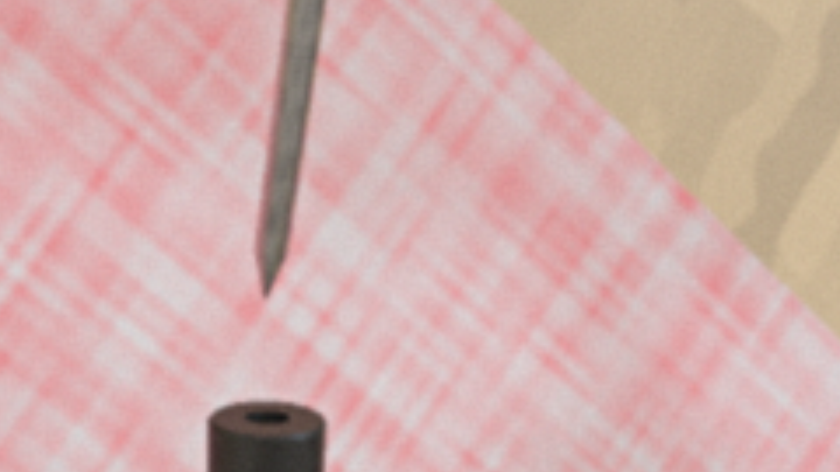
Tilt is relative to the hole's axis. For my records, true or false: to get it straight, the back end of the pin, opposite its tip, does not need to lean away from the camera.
False
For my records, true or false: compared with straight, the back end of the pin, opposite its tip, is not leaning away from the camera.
True
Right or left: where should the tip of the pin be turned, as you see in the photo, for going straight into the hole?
right
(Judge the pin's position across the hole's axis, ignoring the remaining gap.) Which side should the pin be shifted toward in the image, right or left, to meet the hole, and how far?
Right, 0.8 mm
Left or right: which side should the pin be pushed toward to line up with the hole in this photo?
right
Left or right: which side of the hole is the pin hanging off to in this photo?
left
